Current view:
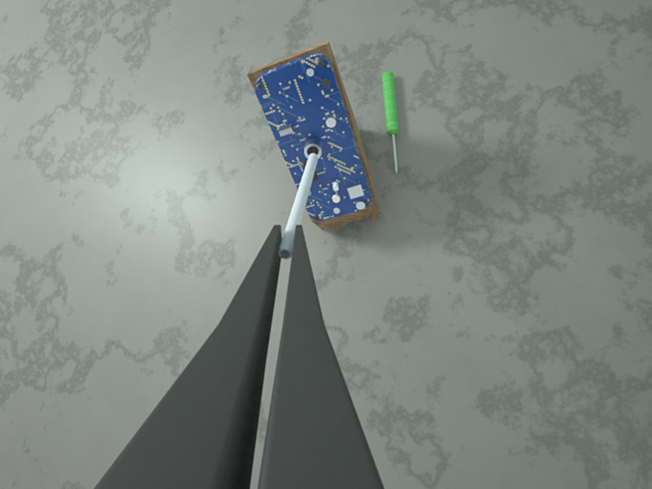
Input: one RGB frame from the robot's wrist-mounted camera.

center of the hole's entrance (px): [312, 152]
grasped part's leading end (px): [313, 157]
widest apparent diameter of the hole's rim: 11 px
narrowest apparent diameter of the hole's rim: 11 px
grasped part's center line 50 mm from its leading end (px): [302, 193]
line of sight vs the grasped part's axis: 24°
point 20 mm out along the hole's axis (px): [311, 164]
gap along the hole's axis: 8 mm
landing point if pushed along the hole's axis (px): [313, 153]
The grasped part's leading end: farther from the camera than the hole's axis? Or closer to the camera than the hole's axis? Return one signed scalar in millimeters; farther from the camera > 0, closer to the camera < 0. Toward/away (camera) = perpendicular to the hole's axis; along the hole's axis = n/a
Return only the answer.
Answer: 1
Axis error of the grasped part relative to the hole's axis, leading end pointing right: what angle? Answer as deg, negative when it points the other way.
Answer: 5
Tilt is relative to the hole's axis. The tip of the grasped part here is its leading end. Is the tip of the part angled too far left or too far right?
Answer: Too far right
